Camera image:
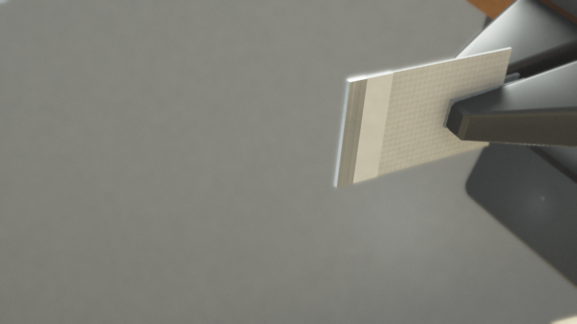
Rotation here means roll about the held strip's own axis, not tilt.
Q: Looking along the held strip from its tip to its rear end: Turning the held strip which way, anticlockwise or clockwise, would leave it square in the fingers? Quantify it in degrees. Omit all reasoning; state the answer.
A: 7.1° clockwise
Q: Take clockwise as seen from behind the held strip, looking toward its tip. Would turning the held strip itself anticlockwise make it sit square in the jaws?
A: yes
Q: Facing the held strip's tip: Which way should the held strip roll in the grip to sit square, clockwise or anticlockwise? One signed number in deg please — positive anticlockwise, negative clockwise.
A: -7.1
